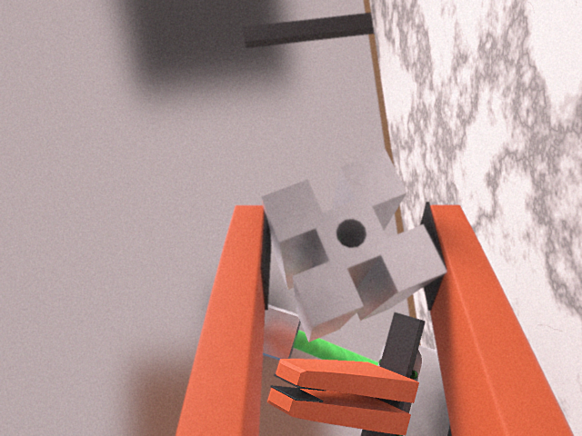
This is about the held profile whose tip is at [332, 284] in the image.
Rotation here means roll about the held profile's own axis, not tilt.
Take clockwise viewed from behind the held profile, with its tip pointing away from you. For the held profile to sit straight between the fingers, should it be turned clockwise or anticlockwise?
clockwise
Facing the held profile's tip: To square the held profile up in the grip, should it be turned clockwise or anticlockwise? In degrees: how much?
22 degrees anticlockwise
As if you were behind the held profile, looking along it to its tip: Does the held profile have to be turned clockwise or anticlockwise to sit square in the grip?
clockwise
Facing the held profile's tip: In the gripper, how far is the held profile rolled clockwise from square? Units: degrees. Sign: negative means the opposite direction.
22
